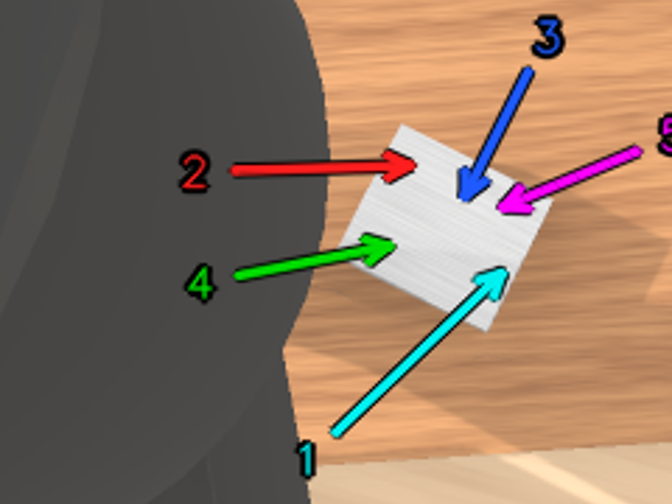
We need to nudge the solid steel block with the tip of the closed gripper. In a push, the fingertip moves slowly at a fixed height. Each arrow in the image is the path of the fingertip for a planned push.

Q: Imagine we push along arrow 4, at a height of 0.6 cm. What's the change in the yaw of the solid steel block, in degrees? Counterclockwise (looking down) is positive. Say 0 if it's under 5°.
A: 0
